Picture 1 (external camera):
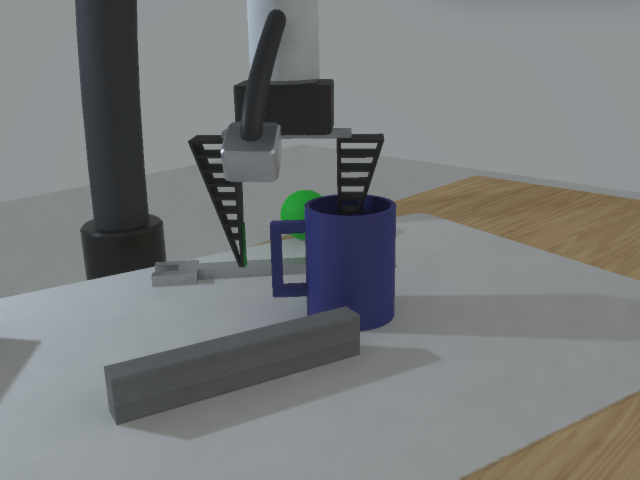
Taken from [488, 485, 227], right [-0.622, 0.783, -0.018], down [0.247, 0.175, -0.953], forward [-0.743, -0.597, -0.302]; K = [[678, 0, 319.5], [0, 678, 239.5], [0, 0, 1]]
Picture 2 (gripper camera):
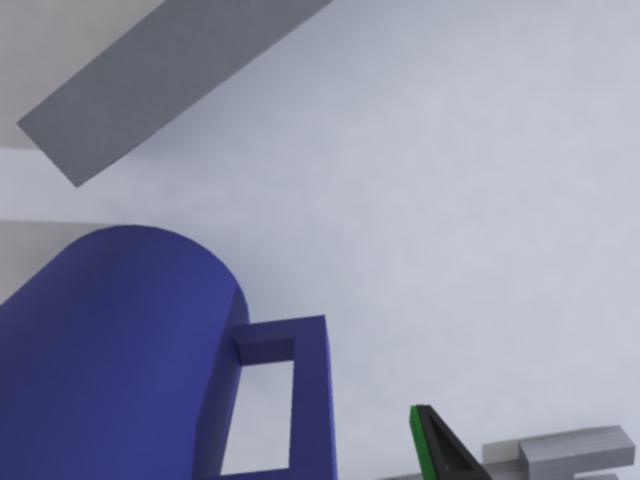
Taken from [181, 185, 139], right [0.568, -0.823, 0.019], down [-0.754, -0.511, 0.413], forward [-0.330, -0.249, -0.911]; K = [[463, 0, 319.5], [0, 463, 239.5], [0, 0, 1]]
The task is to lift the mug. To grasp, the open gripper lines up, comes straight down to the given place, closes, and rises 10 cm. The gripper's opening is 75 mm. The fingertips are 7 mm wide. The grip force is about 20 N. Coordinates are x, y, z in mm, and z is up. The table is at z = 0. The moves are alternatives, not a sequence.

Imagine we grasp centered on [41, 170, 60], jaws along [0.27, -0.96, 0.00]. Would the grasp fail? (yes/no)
yes

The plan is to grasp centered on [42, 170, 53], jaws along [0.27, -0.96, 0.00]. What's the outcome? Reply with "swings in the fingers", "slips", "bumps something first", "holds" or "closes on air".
slips
